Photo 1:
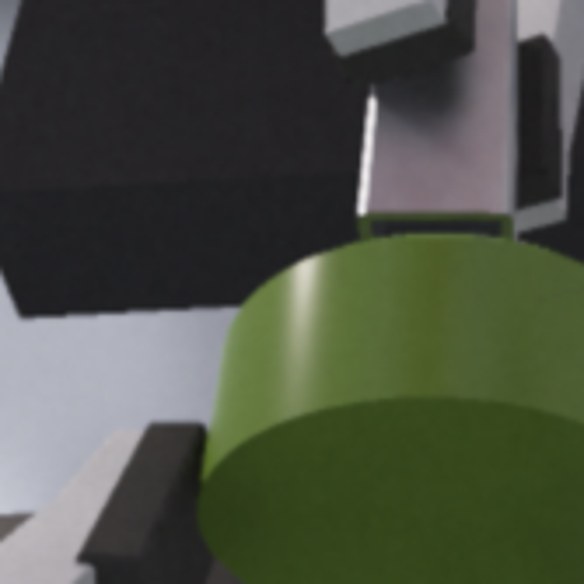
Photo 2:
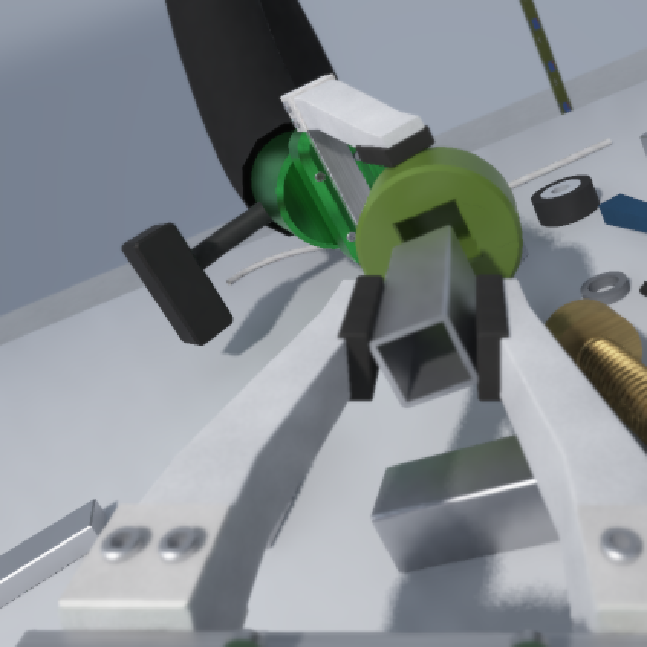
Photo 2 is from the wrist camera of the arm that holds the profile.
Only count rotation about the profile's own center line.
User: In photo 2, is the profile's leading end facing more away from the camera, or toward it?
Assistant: away
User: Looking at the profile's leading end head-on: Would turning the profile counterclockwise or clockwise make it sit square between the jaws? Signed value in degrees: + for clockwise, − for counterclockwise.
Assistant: -23
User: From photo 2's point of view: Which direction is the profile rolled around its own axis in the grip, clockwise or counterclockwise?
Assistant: counterclockwise
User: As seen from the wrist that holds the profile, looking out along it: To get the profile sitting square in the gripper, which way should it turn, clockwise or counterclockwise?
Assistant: clockwise
